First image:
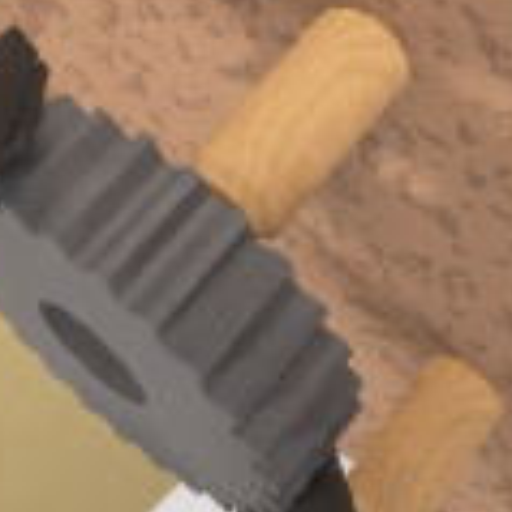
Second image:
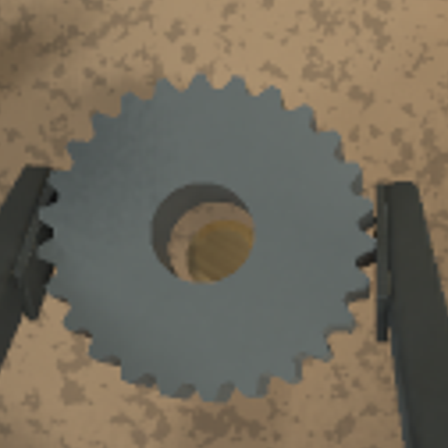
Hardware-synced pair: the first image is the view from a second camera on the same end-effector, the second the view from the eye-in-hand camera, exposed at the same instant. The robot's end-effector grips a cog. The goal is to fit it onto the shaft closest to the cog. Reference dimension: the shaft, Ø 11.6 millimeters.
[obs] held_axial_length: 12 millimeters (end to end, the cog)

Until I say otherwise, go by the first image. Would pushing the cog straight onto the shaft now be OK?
Yes. It's lined up and straight, so slide it straight on.
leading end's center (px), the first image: (174, 260)
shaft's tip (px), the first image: (221, 209)
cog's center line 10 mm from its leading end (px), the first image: (104, 338)
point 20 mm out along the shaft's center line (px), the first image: (84, 363)
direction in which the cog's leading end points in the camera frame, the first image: [0.65, -0.62, 0.44]
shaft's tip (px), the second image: (223, 256)
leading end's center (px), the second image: (216, 248)
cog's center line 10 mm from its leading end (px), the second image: (204, 234)
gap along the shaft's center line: 7.1 mm
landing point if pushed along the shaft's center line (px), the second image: (224, 256)
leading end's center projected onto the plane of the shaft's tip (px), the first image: (220, 208)
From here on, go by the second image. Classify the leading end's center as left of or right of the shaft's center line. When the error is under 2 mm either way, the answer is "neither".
neither
